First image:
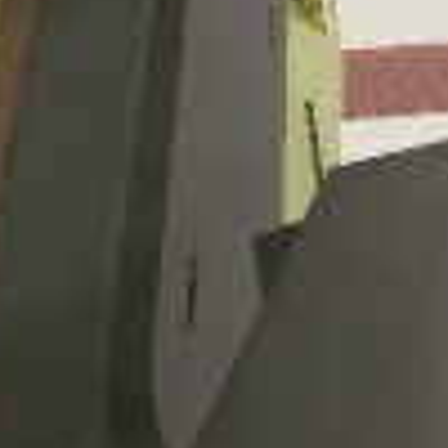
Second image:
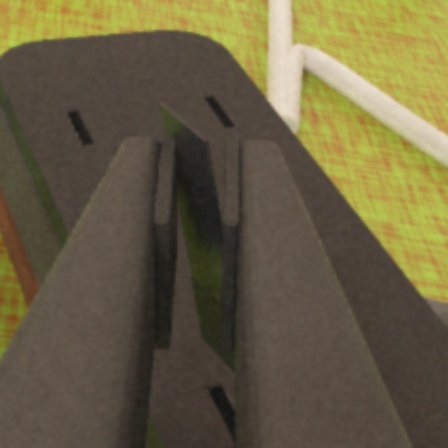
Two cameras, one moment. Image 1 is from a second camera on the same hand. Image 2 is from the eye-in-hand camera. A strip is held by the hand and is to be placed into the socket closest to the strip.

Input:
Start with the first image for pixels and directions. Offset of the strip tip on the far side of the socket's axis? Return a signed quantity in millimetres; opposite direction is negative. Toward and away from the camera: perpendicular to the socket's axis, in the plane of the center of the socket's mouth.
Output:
-1.1
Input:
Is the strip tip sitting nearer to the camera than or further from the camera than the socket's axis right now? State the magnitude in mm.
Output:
Nearer, 1.1 mm
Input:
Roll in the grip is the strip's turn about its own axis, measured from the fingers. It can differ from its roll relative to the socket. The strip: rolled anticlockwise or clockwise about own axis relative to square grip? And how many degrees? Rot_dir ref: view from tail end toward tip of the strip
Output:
Anticlockwise, 31.6°
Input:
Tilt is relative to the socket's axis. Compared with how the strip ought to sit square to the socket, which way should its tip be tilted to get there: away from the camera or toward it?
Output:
Toward it
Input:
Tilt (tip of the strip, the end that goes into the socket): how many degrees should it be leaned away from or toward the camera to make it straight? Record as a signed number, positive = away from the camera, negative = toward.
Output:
-8.4°
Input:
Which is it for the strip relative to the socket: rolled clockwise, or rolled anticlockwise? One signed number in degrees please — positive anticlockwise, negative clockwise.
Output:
9.5
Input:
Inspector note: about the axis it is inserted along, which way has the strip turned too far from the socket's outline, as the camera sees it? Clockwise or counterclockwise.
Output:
counterclockwise
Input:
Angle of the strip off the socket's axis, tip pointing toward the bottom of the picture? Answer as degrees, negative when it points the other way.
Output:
10.0
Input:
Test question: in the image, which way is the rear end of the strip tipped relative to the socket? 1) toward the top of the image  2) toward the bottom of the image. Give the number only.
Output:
1
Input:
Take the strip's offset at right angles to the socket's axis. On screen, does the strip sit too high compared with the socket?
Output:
Yes
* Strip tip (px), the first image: (258, 272)
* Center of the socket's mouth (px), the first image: (192, 292)
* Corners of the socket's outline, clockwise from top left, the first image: (192, 252), (198, 259), (192, 334), (186, 328)
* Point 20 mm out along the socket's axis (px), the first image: (342, 269)
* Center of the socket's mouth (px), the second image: (230, 415)
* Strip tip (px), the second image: (224, 359)
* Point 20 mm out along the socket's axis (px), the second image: (248, 291)
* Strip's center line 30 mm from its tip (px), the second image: (188, 150)
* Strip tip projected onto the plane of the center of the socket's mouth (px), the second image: (217, 414)
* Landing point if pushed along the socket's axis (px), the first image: (188, 283)
